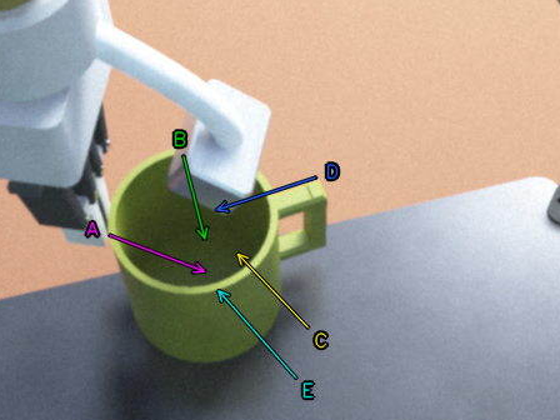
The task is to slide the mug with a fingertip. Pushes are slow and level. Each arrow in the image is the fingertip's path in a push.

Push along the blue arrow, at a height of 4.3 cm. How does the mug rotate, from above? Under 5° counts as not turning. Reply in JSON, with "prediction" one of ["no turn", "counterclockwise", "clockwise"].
{"prediction": "counterclockwise"}
